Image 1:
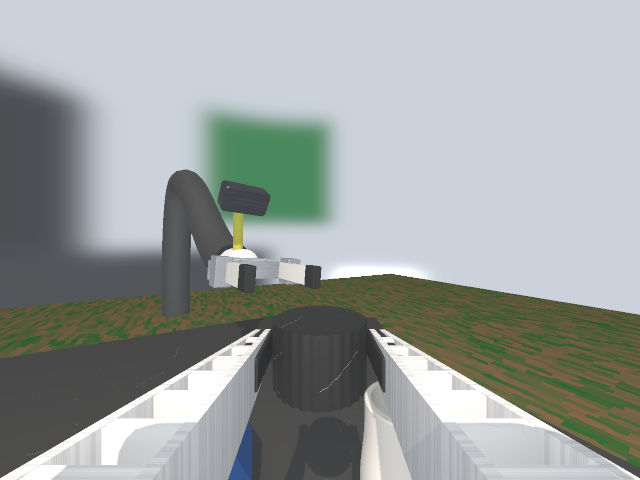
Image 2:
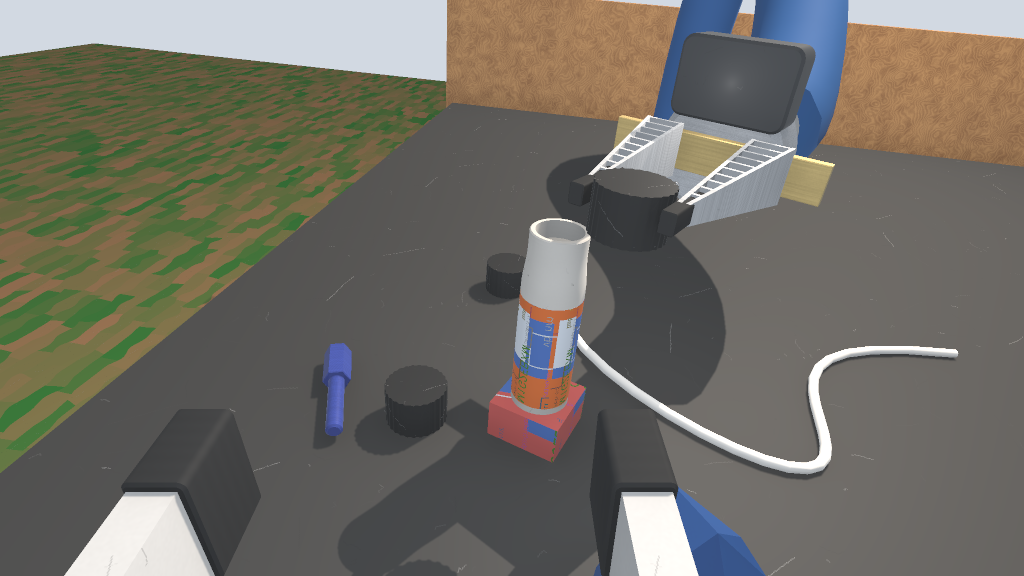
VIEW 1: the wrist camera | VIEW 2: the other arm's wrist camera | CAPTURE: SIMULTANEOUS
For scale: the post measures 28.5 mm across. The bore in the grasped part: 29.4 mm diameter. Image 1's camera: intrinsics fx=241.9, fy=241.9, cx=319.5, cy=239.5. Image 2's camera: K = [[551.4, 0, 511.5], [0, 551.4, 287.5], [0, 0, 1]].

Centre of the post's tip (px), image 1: (402, 399)
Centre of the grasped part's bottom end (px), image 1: (319, 379)
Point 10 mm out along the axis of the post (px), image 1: (402, 373)
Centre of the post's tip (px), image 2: (560, 230)
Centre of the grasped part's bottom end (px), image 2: (626, 233)
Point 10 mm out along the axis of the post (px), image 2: (563, 210)
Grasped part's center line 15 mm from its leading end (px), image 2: (632, 200)
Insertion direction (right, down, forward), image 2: [-0.07, 0.86, 0.51]
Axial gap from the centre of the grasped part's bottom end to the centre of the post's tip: 9 mm
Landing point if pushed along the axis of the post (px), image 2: (622, 251)
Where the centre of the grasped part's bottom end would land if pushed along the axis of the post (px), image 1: (319, 402)

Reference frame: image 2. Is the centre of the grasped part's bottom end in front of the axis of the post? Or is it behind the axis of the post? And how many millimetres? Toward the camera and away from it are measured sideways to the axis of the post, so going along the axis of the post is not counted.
In front, 13 mm

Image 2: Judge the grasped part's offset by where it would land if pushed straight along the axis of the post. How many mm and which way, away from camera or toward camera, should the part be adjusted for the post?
13 mm away from the camera.

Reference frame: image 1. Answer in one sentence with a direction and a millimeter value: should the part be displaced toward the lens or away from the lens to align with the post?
It should be displaced 7 mm away from the lens.

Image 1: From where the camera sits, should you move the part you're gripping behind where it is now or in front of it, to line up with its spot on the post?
Behind
